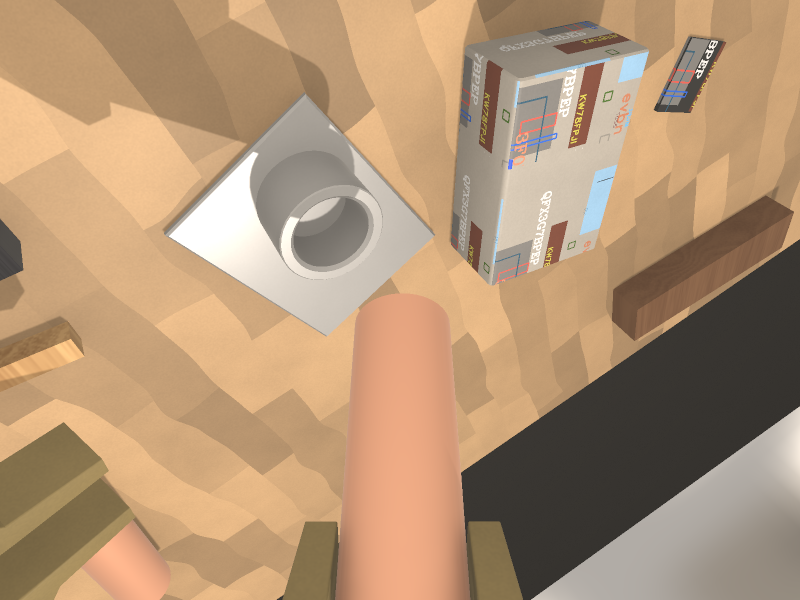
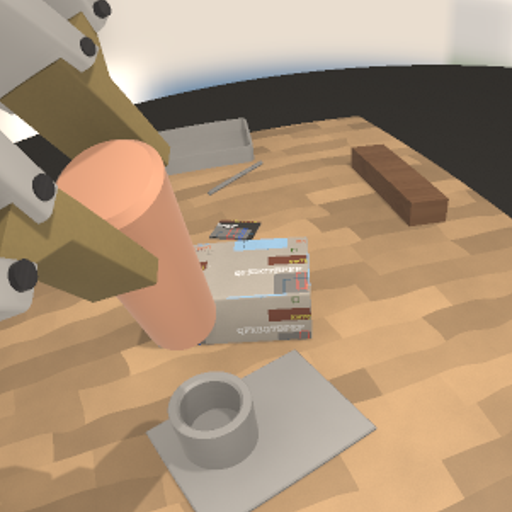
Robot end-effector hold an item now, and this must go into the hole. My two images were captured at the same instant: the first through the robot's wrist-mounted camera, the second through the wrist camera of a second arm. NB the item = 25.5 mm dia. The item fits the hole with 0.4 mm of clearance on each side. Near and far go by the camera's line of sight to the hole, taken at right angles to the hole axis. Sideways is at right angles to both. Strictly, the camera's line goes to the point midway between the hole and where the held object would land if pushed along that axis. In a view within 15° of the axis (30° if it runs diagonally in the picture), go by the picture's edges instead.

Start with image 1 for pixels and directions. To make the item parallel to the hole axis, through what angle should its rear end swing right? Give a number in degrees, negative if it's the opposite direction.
26
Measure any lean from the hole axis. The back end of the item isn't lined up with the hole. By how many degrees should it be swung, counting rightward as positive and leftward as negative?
+26°
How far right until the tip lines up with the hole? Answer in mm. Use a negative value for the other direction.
-1.4
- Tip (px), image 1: (402, 321)
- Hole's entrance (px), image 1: (333, 235)
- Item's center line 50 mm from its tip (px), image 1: (402, 494)
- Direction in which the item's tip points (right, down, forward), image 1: [0.00, -0.72, 0.70]
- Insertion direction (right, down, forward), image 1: [-0.46, -0.61, 0.65]
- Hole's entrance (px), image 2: (209, 402)
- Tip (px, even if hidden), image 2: (181, 317)
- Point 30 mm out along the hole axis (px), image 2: (194, 351)
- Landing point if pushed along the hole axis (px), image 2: (206, 401)
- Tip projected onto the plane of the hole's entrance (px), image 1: (335, 231)
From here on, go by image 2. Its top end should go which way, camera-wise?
Away from the camera.
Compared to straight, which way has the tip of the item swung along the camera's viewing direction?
Away from the camera
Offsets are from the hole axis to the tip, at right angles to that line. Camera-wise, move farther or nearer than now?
Nearer
